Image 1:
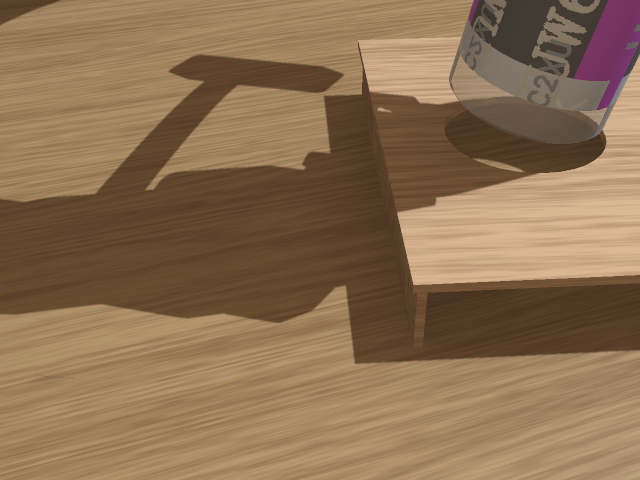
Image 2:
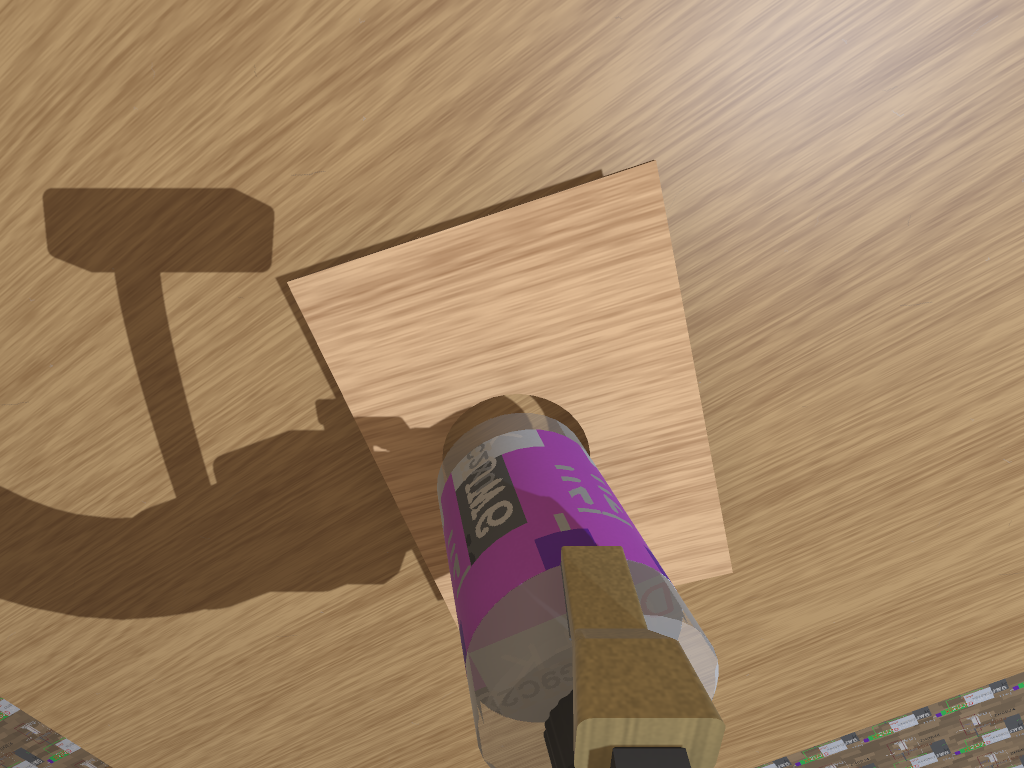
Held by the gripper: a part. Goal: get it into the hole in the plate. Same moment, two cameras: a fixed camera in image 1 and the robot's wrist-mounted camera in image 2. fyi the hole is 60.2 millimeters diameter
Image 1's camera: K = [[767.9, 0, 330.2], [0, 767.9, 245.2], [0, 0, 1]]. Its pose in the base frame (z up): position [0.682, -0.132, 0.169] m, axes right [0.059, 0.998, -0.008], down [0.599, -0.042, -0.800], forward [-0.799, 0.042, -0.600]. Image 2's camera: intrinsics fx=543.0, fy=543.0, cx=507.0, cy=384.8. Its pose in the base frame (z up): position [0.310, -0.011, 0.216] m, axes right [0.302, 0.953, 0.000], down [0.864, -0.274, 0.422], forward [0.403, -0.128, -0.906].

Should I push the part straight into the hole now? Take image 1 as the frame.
Not yet. Tilt the part's rear end 12 degrees to the left, pivoting on its leading end. Move the part 1.5 mm to the right. Then slide it straight in.

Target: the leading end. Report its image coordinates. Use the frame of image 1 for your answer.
(524, 102)

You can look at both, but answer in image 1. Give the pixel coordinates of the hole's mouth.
(523, 131)

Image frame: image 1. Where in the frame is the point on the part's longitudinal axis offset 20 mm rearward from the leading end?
(544, 53)

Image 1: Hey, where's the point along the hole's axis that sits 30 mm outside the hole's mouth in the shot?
(535, 56)

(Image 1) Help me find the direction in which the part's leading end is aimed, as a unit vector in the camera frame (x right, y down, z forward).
[-0.20, 0.75, 0.63]

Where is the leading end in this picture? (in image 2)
(512, 478)

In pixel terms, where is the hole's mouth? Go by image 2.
(516, 460)

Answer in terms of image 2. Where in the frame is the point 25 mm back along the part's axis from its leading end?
(528, 518)

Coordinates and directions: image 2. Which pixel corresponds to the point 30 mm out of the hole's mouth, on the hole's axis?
(517, 506)

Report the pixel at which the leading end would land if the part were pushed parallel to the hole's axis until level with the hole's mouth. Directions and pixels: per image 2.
(512, 460)

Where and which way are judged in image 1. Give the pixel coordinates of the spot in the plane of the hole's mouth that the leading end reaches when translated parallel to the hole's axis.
(519, 131)
